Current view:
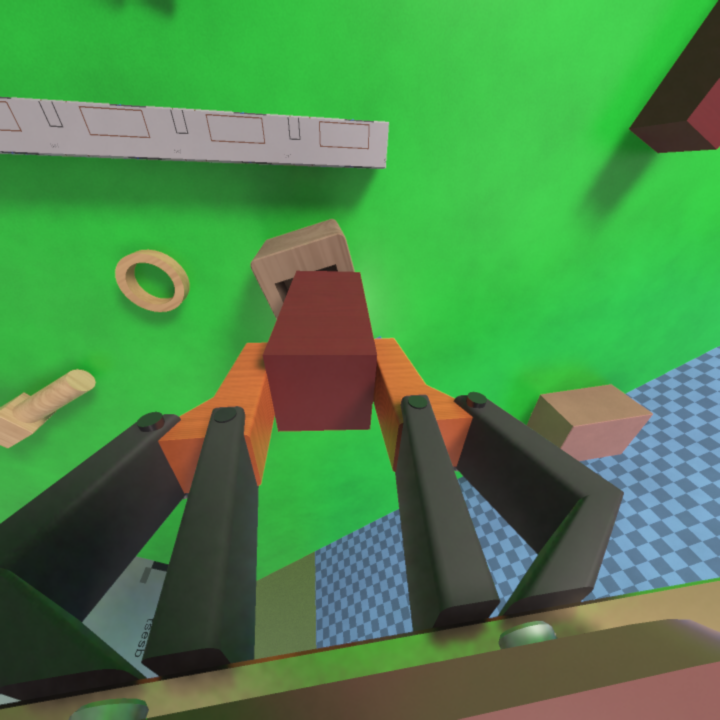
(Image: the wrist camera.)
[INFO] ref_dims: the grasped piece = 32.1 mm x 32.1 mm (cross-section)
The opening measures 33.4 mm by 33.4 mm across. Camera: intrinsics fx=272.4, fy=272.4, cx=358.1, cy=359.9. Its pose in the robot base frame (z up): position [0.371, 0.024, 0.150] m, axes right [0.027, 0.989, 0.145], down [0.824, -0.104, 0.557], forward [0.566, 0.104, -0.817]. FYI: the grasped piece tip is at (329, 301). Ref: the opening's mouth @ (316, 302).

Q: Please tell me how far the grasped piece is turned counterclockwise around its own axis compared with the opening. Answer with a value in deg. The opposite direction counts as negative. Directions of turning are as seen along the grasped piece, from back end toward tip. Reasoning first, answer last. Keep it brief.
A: Across its tip, its midline runs from (299, 300) to (359, 301)
Matched to the opening, that would run from (301, 308) to (358, 293)
So it's rolled about 17° clockwise
=> -17
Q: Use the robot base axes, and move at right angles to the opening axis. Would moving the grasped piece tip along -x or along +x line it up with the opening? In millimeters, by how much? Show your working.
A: Move right ≈ -7.2 mm, along [0.01, 1.00, 0.00]
Move to the far side ≈ 1.9 mm, along [1.00, -0.01, 0.00]
x: -7.2 × 0.01 + 1.9 × 1.0 = 1.8 mm
=> +x, 1.8 mm
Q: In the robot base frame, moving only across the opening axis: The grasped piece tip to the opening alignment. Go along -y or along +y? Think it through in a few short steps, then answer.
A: Move right ≈ -7.2 mm, along [0.01, 1.00, 0.00]
Move to the far side ≈ 1.9 mm, along [1.00, -0.01, 0.00]
y: -7.2 × 1.0 + 1.9 × -0.01 = -7.2 mm
=> -y
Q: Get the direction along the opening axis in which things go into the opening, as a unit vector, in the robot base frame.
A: [0.00, 0.00, -1.00]
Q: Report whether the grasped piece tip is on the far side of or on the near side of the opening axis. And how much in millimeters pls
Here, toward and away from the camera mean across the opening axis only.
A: near side, 1.9 mm
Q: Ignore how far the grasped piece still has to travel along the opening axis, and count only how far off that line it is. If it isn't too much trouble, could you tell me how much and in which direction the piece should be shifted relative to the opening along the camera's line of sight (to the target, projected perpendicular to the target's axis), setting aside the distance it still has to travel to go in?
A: 1.9 mm away from the camera
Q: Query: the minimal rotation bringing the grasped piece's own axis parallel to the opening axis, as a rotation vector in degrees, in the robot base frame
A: [-5, -1, 0]
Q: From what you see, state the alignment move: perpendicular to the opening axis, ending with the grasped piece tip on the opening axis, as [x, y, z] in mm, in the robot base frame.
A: [1.9, -7.3, 0.0]
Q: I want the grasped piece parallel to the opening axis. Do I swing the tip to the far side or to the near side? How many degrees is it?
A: far side, 1 degree
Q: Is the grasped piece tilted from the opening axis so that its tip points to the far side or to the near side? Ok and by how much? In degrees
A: near side, 1 degree
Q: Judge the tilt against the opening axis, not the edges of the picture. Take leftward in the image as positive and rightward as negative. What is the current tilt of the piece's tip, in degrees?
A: -5°
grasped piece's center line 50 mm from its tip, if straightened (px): (336, 349)
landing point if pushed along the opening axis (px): (329, 298)
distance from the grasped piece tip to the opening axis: 7.5 mm
